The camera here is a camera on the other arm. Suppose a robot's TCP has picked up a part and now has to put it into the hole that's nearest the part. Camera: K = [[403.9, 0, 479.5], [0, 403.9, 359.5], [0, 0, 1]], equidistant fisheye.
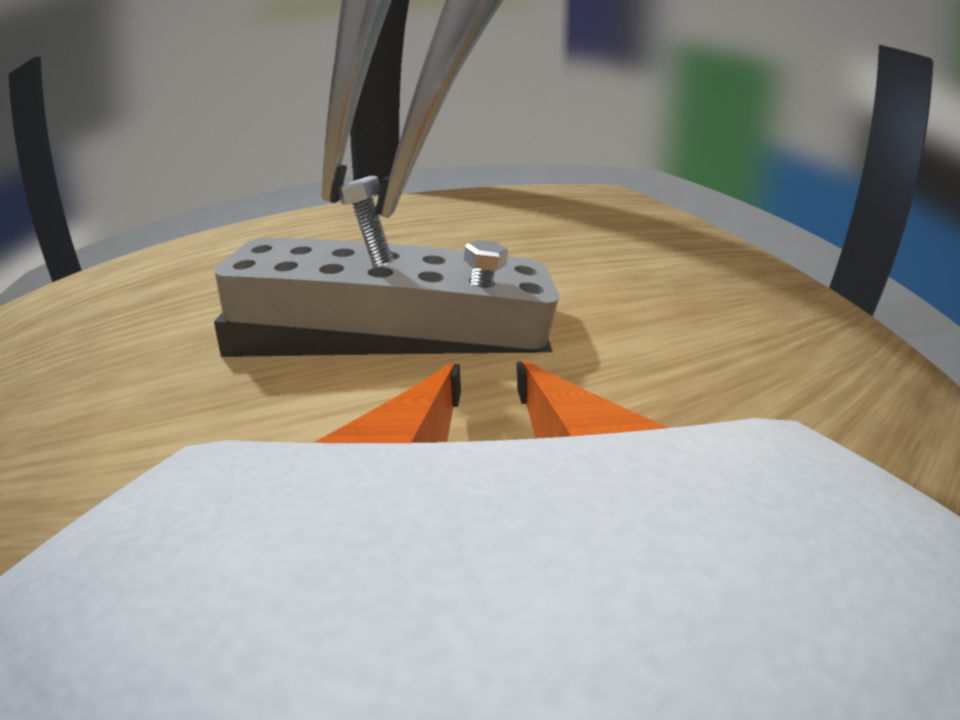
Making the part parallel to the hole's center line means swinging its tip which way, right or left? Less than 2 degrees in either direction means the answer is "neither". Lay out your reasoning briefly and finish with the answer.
Tip at (382, 263)
30 mm back along its center line: (361, 198)
If it were straight, that would be at (385, 196)
The difference has a component of 24.2 px left
At about 2.45 px/mm, that's 24.2 / 2.45 = 9.9 mm
Its back end leans asin(9.9 / 30) = 19° that way, so its tip points right
Answer: Left
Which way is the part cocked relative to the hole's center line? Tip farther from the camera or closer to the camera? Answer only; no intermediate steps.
Closer
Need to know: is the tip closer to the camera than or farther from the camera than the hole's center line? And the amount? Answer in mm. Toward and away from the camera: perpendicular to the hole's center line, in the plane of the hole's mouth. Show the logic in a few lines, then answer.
Tip at (382, 263), hole at (380, 272)
Gap along the axis ≈ 2.6 mm
Pushed straight in, it lands at (382, 269)
Its miss has a component of 3.1 px farther from the camera
Scale that way ≈ 0.94 px/mm
Offset = 3.1 / 0.94 = 3.3 mm
Answer: Farther, 3.3 mm
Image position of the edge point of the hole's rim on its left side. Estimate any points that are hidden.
(367, 272)
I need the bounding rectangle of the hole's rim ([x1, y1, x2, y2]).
[367, 267, 393, 277]
